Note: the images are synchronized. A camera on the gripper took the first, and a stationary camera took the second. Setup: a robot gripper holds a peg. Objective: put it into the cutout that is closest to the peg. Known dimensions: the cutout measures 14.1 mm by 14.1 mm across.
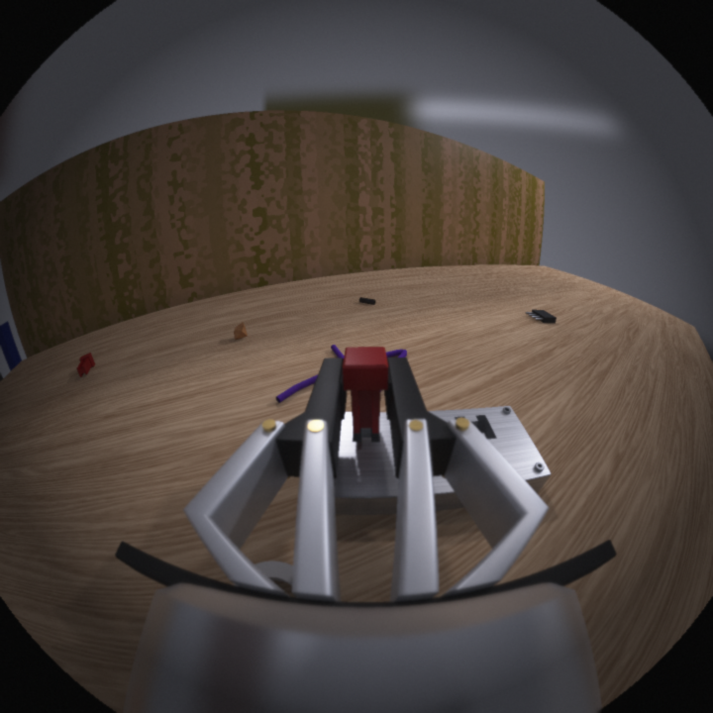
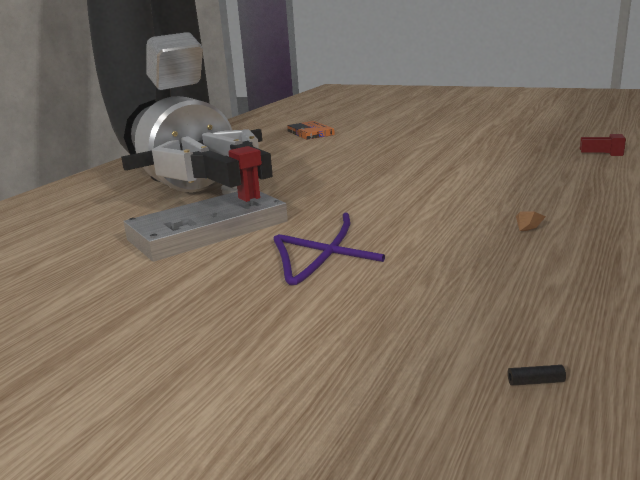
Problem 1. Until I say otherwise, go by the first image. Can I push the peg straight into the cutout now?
Yes. It's lined up and straight, so slide it straight in.
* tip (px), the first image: (365,424)
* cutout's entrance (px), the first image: (366,432)
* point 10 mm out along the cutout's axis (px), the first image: (366,418)
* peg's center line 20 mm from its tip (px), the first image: (365,392)
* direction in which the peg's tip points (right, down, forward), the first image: [0.03, 0.88, 0.47]
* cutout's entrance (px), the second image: (250,204)
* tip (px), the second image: (249,198)
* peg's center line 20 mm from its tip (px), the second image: (246,174)
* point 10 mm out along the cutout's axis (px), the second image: (248,193)
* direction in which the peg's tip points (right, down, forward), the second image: [0.06, 0.92, 0.39]
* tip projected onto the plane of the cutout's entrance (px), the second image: (250,204)
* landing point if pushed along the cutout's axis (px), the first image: (366,432)

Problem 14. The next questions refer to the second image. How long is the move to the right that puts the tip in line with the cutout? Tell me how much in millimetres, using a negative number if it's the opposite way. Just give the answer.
-0.1
